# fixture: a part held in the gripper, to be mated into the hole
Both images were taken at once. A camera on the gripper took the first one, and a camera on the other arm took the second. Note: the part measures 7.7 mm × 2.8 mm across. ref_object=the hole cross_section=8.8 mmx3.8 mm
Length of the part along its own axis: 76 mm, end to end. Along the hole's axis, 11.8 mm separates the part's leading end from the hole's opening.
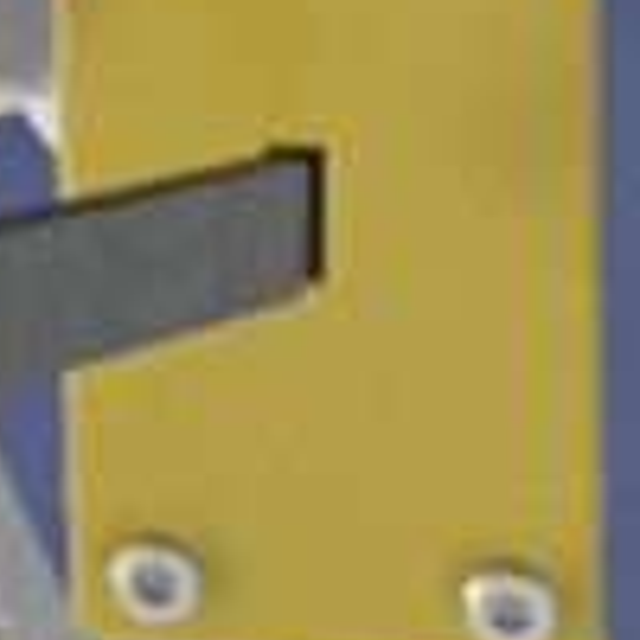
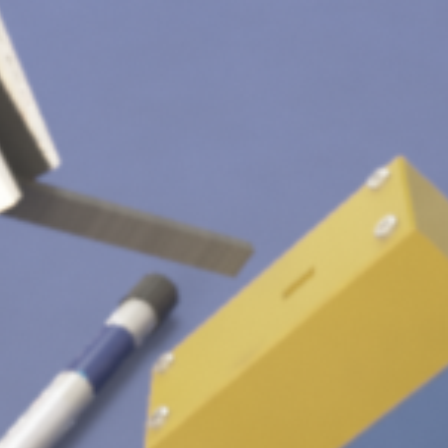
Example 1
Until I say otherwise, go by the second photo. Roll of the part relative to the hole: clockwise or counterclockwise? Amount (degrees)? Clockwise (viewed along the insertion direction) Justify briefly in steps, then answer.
Across its tip, its midline runs from (233, 274) to (253, 246)
Matched to the hole, that would run from (233, 274) to (253, 246)
So it's rolled about 0°
So: 0°
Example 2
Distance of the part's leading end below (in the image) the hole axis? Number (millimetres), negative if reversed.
3.9
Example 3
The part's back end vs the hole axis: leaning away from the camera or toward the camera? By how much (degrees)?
Toward, 19°
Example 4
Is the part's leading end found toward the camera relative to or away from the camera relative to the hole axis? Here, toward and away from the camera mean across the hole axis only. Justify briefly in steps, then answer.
The second photo: tip at (243, 260), hole at (298, 283)
The first photo: tip at (283, 226), hole at (294, 213)
Let g be the gap along the axis, d the offset away from the second photo's camera, and s the offset downward in the second photo
s ≈ 3.9 mm
In the second photo it looks 11.4 mm out along the axis: 0.93 g + 0.37 d = 11.4
In the first photo it looks -0.6 mm across the axis (right is positive): 0.89 d - 0.45 s = -0.6
Solving: g = 11.7 mm, d = 1.3 mm
So: Away
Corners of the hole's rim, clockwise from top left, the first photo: (260, 143), (325, 146), (327, 284), (263, 281)
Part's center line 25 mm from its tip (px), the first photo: (62, 285)
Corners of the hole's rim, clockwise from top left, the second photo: (282, 291), (314, 265), (314, 274), (283, 301)
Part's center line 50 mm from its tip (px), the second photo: (28, 200)
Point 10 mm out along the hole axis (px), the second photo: (263, 252)
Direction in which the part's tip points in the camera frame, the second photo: [0.81, 0.19, 0.55]
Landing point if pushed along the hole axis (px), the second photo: (283, 296)
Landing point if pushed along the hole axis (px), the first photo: (290, 148)
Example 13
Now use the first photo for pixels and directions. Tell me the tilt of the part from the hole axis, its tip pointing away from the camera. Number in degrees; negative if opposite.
11
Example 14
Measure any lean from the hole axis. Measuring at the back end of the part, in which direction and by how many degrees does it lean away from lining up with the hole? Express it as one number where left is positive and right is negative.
+25°
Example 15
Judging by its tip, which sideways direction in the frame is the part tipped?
Right
